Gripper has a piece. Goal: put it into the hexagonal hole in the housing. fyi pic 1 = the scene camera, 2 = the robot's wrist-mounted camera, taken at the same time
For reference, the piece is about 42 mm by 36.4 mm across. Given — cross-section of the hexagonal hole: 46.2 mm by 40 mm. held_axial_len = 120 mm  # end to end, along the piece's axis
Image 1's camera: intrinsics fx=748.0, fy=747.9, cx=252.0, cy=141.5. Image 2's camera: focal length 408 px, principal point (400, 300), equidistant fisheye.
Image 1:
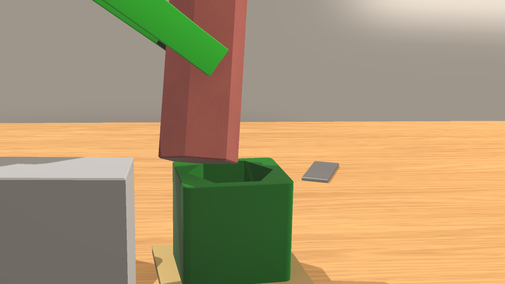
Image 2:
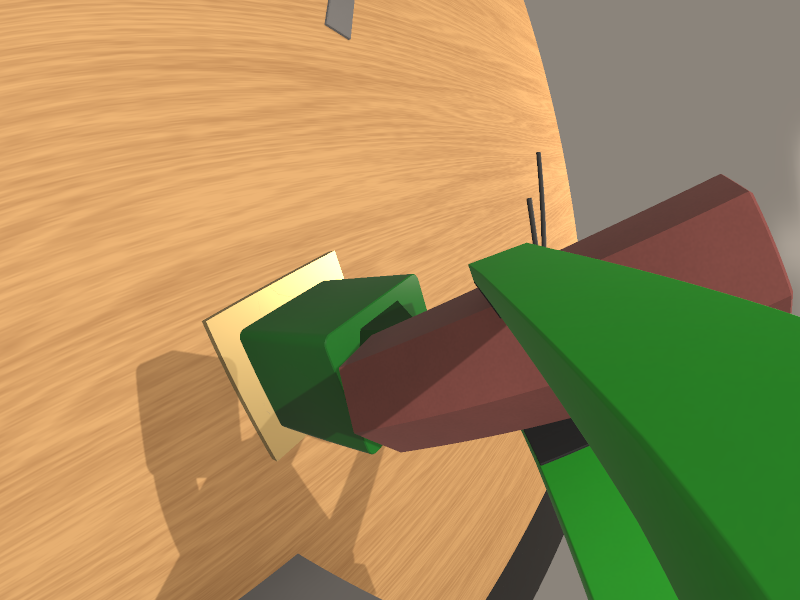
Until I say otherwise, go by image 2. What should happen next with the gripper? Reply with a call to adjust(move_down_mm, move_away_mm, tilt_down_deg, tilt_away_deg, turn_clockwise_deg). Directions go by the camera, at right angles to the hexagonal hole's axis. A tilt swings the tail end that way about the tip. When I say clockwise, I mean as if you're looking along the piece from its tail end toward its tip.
adjust(-12.4, 12.6, 19, 7, 2)
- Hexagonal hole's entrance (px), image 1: (230, 171)
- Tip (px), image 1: (198, 161)
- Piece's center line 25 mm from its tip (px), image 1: (201, 113)
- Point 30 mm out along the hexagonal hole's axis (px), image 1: (231, 115)
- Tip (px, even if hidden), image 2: (384, 393)
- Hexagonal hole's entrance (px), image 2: (395, 360)
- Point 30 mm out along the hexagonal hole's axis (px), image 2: (465, 366)
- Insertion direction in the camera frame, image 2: [-0.79, 0.02, 0.61]
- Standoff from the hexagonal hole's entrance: 0.0068 m
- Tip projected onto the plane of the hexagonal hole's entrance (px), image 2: (369, 391)
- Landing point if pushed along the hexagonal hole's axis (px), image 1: (198, 173)

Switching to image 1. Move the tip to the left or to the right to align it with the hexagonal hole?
Right

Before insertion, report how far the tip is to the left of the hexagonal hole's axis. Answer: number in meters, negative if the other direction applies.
0.0169
